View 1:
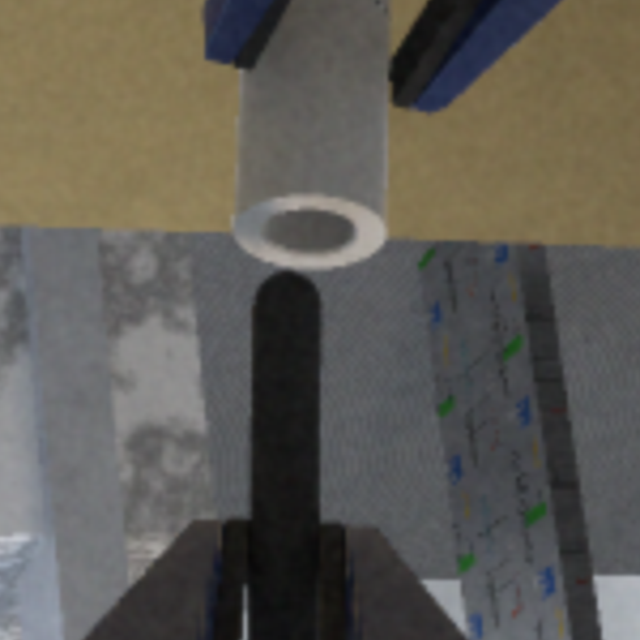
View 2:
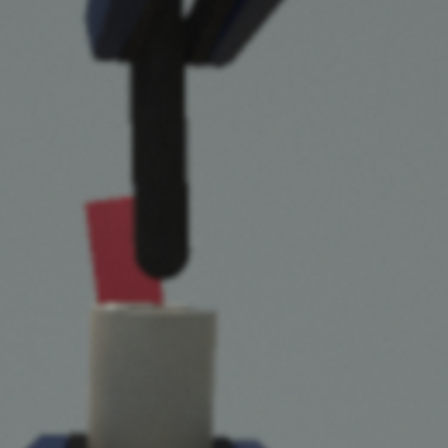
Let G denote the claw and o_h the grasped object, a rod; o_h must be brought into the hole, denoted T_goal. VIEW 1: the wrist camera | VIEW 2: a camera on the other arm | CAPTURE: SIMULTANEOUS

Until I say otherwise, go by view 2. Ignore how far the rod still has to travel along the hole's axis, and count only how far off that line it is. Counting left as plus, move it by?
0.8 mm
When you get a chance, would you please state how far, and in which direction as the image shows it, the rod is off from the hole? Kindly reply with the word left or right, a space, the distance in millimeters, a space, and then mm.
right 0.8 mm
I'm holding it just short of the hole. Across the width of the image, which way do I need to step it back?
To the left.
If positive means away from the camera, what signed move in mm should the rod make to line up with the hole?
-2.7 mm
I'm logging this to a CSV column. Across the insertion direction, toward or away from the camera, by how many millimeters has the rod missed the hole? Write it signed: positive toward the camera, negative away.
-2.7
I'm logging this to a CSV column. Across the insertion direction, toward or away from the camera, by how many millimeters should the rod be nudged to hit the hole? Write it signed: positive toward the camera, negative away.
2.7
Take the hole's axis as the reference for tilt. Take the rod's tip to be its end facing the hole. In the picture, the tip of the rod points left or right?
right
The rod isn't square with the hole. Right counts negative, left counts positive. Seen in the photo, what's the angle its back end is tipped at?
3°
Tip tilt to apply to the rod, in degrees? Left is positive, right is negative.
+3°
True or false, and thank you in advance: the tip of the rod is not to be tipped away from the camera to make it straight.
False
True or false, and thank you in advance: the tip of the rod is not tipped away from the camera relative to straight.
True
